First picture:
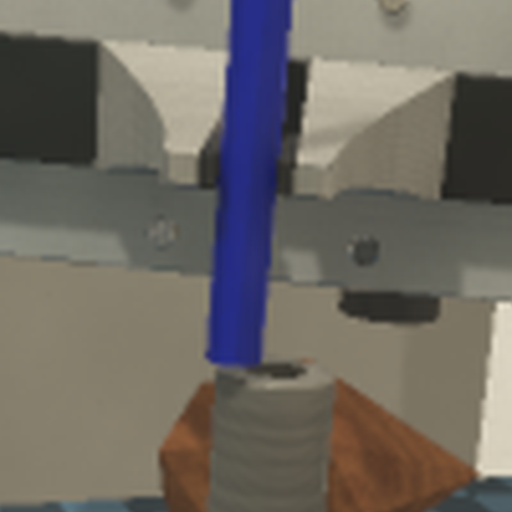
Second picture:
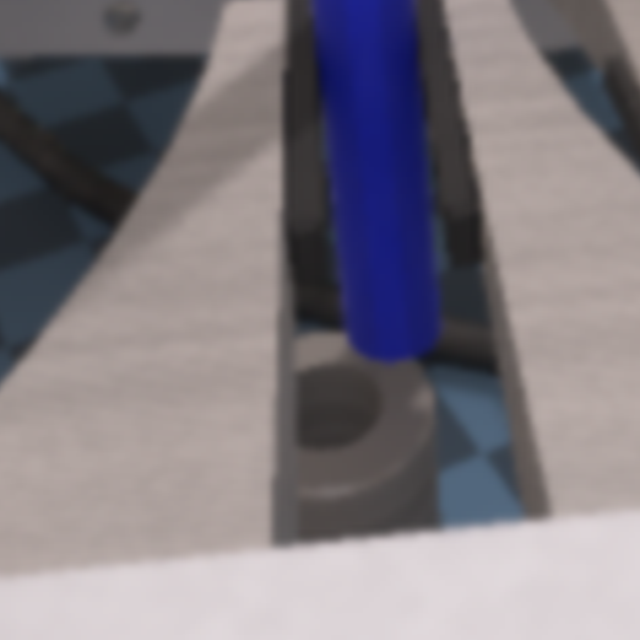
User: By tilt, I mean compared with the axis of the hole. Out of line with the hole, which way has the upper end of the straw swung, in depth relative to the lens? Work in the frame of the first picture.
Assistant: Toward the lens
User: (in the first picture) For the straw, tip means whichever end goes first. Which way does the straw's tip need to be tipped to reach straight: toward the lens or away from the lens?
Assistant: Toward the lens, by 2°.
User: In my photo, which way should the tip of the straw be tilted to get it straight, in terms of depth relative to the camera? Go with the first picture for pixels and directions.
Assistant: Toward the camera
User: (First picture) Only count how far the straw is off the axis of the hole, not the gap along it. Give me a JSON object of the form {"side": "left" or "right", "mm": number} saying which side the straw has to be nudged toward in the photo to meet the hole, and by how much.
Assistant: {"side": "right", "mm": 5.1}
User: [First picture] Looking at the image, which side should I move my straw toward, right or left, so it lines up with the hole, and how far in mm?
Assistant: Right, 5.1 mm
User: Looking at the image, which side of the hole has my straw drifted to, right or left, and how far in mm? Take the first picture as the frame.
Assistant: Left, 5.1 mm
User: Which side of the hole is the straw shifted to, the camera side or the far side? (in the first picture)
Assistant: The camera side, 4.2 mm.
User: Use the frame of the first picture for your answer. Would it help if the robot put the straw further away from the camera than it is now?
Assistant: Yes
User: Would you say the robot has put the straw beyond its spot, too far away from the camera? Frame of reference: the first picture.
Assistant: No
